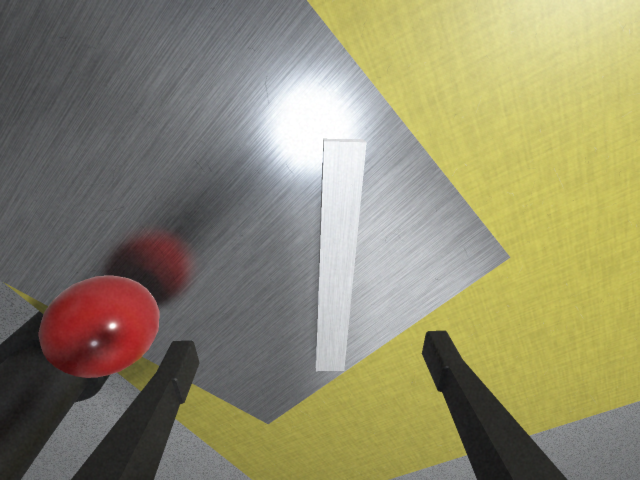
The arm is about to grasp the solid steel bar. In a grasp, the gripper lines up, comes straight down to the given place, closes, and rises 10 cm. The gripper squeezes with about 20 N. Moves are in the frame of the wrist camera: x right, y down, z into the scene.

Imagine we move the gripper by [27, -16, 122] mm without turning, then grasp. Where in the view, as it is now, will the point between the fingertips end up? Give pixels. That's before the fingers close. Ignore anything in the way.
[347, 278]

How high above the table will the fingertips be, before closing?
7 mm

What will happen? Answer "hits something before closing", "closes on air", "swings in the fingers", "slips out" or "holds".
holds

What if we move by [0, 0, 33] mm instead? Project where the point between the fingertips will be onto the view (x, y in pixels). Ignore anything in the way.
[313, 326]

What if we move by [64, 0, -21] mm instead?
[476, 366]

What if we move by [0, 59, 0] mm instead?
[311, 478]

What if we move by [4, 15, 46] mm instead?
[320, 345]
